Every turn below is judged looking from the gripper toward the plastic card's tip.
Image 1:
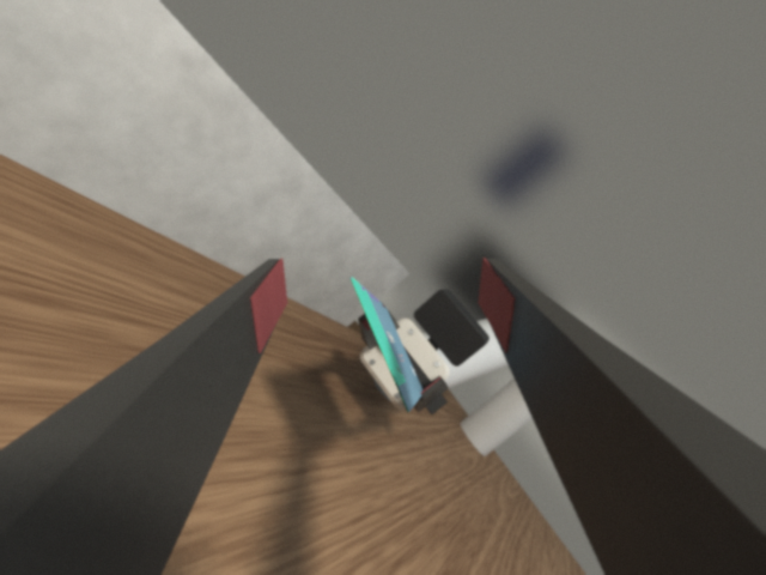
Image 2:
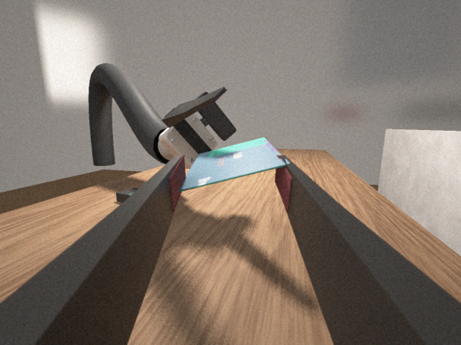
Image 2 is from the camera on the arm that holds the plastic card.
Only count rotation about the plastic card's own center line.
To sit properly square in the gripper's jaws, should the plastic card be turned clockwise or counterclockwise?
clockwise
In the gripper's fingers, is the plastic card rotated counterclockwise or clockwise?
counterclockwise
